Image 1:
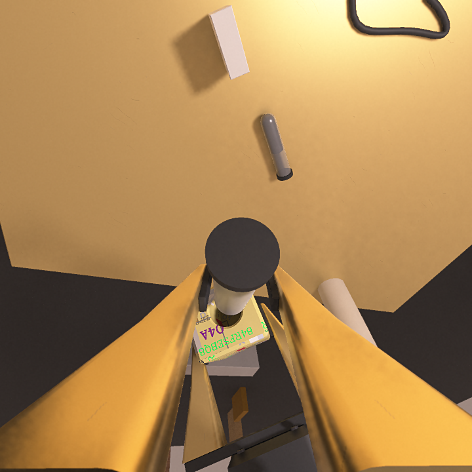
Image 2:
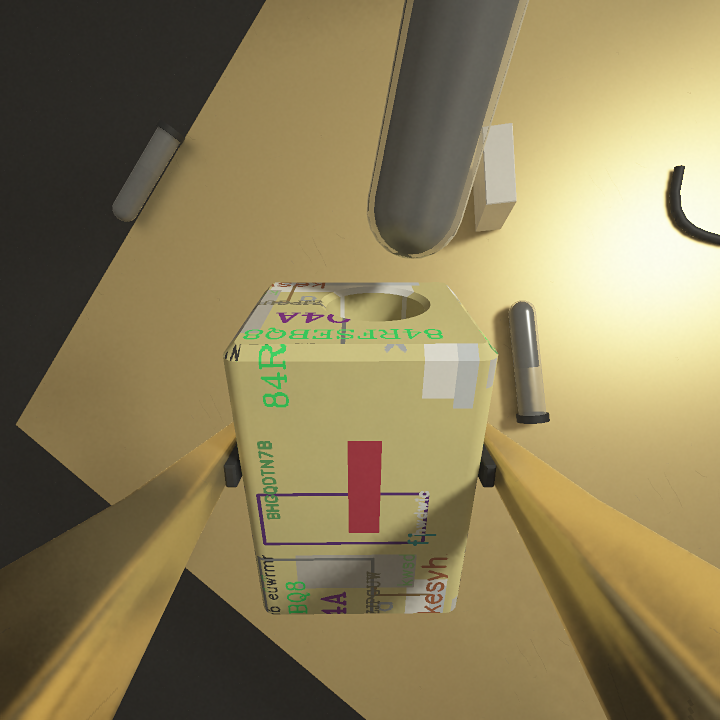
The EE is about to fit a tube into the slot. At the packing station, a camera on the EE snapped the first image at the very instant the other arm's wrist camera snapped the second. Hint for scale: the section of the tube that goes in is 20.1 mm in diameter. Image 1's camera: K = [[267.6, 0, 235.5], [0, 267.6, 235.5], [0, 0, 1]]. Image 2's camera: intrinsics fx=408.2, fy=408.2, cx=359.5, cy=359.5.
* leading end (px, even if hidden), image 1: (230, 300)
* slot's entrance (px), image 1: (225, 309)
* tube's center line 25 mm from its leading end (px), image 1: (232, 293)
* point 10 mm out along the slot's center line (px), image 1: (222, 307)
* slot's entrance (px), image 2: (375, 301)
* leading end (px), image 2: (403, 255)
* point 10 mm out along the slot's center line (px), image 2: (375, 257)
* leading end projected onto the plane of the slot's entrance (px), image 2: (401, 299)
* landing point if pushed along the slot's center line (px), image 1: (232, 303)

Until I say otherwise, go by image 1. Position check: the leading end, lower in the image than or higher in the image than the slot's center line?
higher

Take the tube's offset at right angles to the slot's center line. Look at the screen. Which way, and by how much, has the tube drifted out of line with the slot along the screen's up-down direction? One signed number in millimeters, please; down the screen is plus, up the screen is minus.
-4 mm

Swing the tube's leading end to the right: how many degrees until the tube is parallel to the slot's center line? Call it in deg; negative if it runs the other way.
+11

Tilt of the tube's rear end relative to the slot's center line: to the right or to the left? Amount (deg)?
11 degrees right

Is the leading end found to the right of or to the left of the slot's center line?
right

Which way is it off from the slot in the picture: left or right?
Right
